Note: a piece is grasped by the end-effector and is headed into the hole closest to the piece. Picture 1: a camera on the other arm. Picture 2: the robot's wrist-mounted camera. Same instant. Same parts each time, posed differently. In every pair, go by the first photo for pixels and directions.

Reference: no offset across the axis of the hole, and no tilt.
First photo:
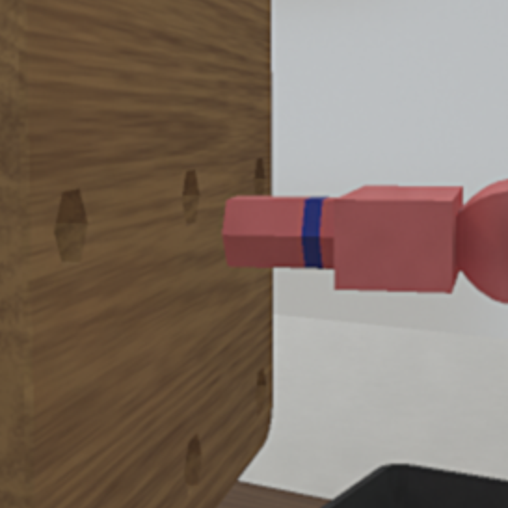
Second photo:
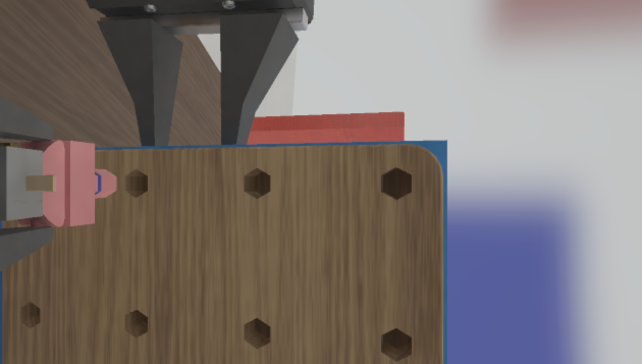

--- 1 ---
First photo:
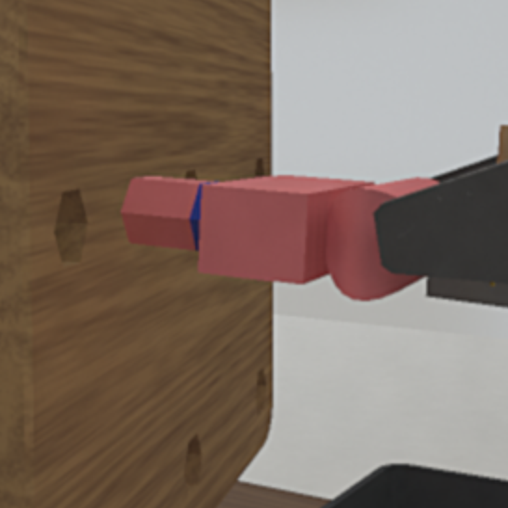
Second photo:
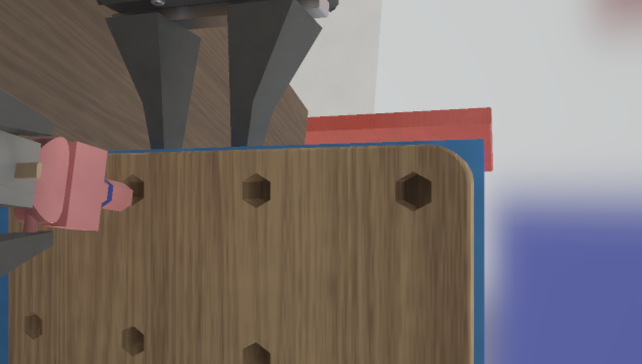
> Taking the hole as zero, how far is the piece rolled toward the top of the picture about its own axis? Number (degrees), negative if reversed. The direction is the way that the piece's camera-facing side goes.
0
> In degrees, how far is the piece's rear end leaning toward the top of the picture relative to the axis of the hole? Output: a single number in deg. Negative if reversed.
-4
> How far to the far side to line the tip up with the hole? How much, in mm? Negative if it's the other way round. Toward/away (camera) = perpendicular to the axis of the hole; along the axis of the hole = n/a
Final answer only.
-2
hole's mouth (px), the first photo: [71, 227]

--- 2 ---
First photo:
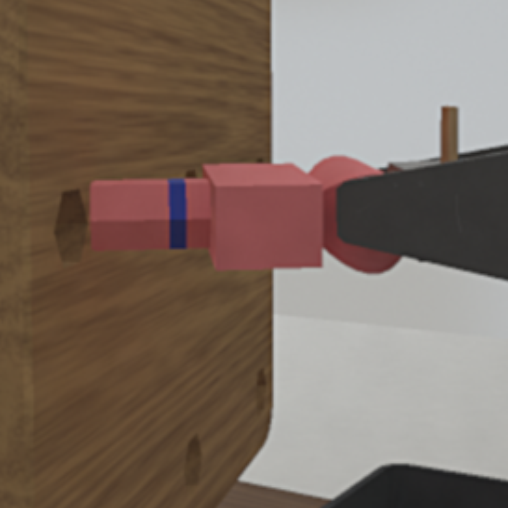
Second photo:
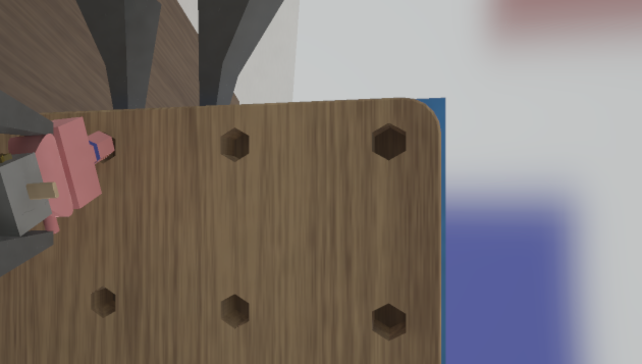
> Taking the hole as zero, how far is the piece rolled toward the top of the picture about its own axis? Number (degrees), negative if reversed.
-4
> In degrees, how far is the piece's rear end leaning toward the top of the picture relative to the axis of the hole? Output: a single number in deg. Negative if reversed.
2
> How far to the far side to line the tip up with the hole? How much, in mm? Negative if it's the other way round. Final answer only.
1
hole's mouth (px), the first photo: [71, 227]

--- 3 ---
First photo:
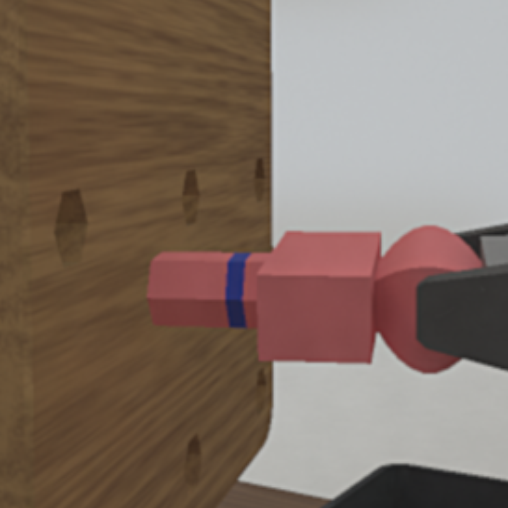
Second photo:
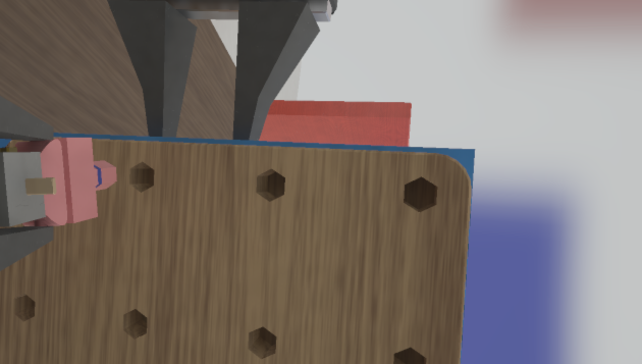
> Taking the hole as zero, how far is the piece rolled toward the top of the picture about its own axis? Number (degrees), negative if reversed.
-5
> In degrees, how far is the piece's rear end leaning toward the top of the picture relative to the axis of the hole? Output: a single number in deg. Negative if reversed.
1
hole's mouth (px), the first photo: [71, 227]
